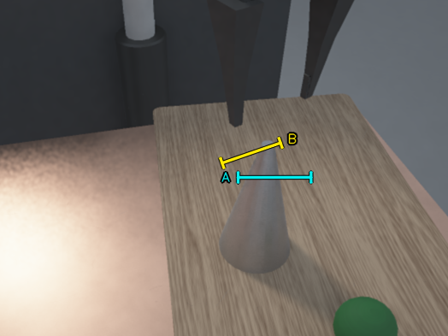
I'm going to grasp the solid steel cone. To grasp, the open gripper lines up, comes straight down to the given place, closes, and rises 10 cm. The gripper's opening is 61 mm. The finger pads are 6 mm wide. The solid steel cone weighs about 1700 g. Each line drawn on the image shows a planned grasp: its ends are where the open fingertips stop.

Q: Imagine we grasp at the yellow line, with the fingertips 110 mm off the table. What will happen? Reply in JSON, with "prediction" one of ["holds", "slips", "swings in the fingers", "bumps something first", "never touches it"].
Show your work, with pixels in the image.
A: Open fingertips: [222, 163] and [280, 142]
Way in: clear.
Between the pads: nothing. They close 5 mm to the side of it.
Answer: {"prediction": "never touches it"}
